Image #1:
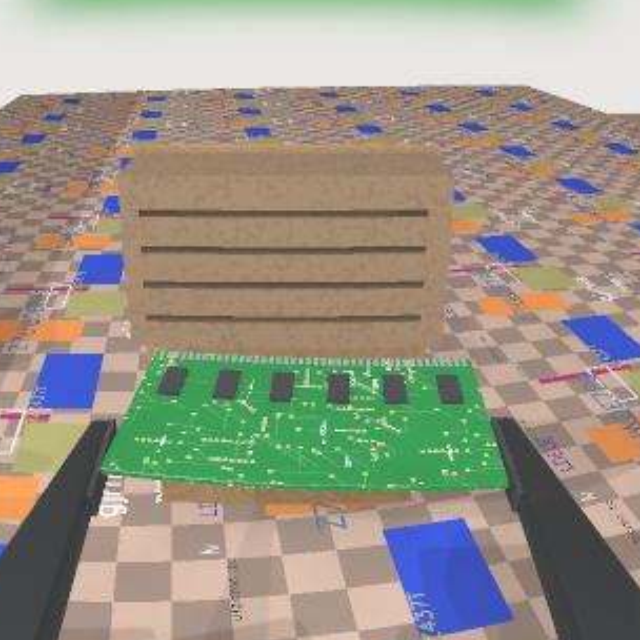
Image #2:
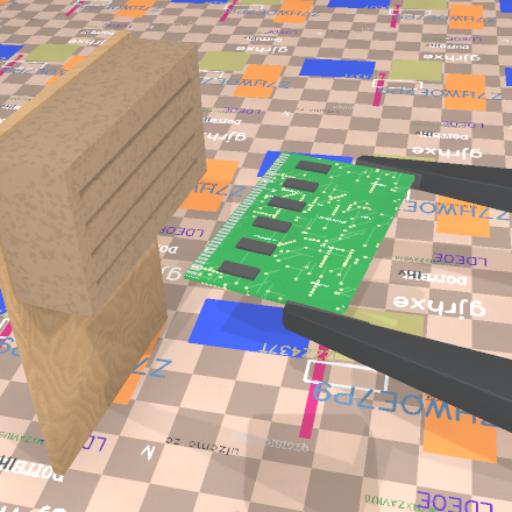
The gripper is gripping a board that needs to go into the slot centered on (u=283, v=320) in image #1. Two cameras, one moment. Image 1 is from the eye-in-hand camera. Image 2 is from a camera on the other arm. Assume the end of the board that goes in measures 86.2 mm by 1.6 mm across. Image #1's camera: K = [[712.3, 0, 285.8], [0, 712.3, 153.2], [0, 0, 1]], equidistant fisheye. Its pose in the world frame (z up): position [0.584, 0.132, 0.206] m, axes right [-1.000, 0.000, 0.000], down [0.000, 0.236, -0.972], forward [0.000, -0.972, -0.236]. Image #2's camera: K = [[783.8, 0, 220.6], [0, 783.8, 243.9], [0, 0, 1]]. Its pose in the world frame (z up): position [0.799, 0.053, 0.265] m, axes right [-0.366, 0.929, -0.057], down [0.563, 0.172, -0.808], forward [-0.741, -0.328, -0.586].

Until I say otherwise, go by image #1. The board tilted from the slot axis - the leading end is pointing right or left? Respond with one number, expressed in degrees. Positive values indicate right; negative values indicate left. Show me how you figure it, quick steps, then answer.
Leading end at (312, 359)
50 mm back along its center line: (303, 475)
If it were straight, that would be at (319, 476)
The difference has a component of 16.7 px left
At about 4.77 px/mm, that's 16.7 / 4.77 = 3.5 mm
Its tail end leans asin(3.5 / 50) = 4° that way, so its leading end points right
Answer: 4
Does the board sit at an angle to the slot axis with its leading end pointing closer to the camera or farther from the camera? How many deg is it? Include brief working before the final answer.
Leading end at (312, 359)
50 mm back along its center line: (303, 475)
If it were straight, that would be at (319, 476)
The difference has a component of 0.7 px closer to the camera
At about 3.55 px/mm, that's 0.7 / 3.55 = 0.2 mm
Its tail end leans asin(0.2 / 50) = 0° that way
Answer: 0°
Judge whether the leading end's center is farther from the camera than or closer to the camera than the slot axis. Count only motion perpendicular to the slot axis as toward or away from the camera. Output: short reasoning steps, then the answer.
Image #1: leading end at (312, 359), slot at (283, 320)
Image #2: leading end at (238, 208), slot at (153, 214)
Let g be the gap along the axis, d the offset away from image #1's camera, and s the offset to the right in image #1
s ≈ 8.0 mm
In image #1 it looks 10.9 mm out along the axis: 0.45 g + 0.89 d - 0.03 s = 10.9
In image #2 it looks 30.0 mm out along the axis: 0.91 g + 0.26 d + 0.32 s = 30.0
Solving: g = 31.1 mm, d = -3.2 mm
Answer: Closer
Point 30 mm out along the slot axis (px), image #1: (283, 368)
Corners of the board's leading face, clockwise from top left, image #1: (163, 350), (462, 358), (461, 363), (164, 355)
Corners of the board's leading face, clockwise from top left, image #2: (280, 154), (280, 157), (186, 274), (185, 271)
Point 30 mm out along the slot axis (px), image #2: (228, 227)
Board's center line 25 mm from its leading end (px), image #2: (302, 222)
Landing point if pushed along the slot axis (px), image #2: (161, 195)
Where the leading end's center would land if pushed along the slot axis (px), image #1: (308, 309)
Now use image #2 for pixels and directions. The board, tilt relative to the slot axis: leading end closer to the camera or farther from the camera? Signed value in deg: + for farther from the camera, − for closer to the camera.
3
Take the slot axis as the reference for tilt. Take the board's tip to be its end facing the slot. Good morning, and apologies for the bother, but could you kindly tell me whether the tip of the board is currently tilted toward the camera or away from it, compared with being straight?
Away
